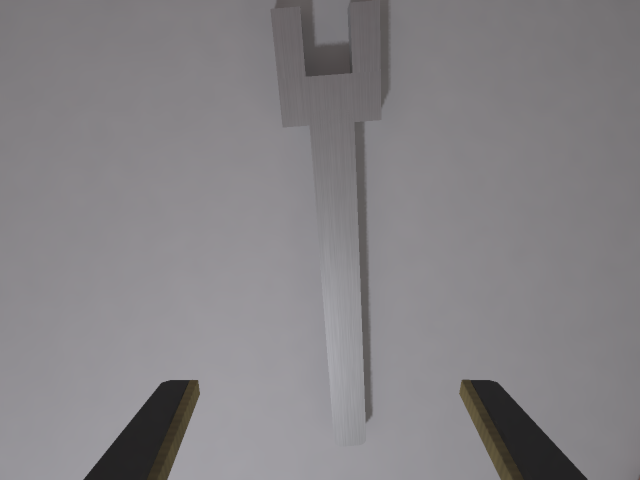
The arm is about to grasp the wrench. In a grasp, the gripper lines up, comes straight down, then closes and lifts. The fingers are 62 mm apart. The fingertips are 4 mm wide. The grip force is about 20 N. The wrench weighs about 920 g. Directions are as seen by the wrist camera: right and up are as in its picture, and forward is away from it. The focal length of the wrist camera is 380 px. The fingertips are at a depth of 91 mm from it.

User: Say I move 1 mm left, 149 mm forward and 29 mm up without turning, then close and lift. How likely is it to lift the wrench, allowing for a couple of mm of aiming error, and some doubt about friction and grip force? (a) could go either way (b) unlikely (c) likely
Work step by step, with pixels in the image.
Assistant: Open fingertips: (273, 248) and (371, 249)
Their height above the table: 8 mm
Way in: clear.
The fingers overlap it by 7 mm from their tips.
Width at the pads: 24 mm
Once gripped, the pads press on it about 5° from head-on.
Weight: about 920 g
Center of mass: (338, 249), 1 mm horizontally from the middle of where it's gripped
The pads can hold that.
Answer: c

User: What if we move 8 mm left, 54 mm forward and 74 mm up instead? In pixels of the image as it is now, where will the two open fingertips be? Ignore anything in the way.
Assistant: (223, 135) and (387, 137)

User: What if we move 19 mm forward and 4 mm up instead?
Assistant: (220, 346) and (435, 346)
